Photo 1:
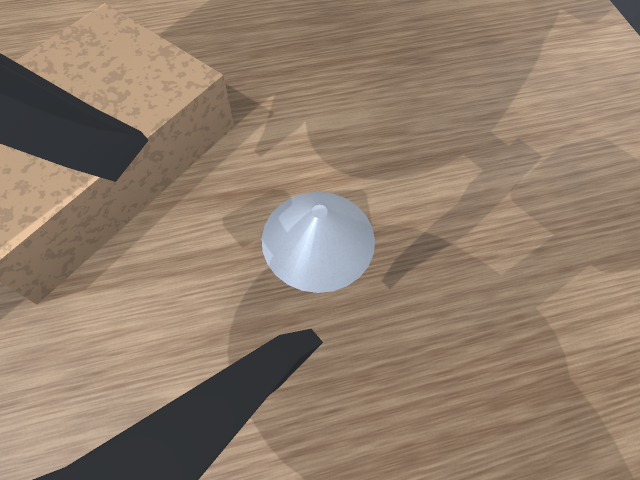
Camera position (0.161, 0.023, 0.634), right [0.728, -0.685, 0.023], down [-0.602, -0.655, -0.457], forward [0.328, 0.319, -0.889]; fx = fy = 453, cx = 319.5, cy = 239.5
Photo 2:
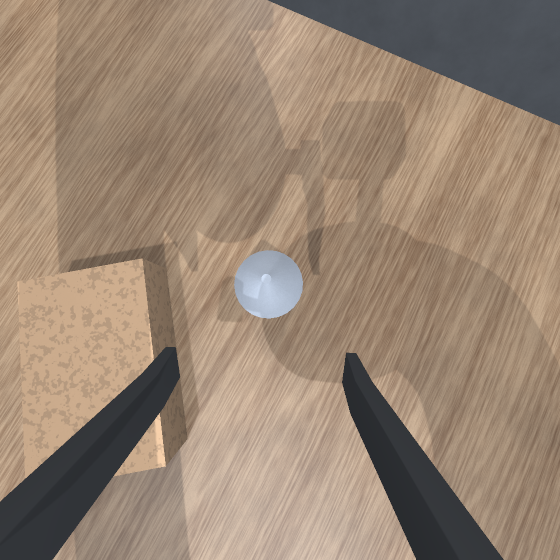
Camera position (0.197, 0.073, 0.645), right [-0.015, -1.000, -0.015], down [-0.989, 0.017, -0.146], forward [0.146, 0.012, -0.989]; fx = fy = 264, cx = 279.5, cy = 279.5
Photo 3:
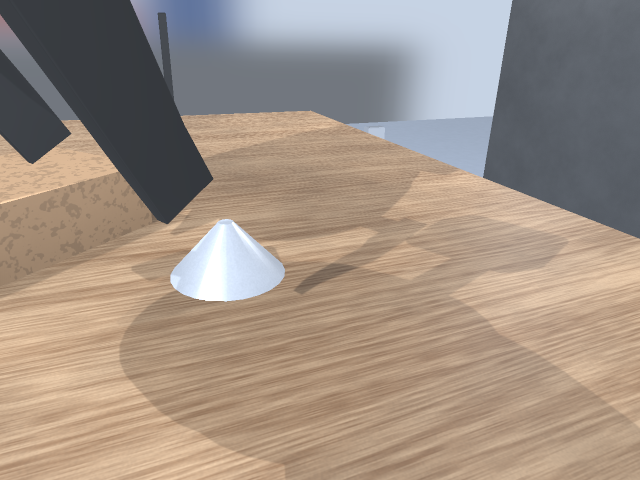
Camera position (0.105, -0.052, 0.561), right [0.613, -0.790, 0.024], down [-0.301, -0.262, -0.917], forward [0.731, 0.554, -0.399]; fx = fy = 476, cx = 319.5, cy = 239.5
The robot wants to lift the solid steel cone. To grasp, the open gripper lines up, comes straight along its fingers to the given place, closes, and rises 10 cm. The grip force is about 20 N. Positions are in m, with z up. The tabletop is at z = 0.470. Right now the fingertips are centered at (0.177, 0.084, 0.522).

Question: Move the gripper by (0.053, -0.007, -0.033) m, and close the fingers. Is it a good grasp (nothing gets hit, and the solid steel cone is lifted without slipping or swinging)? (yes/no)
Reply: no
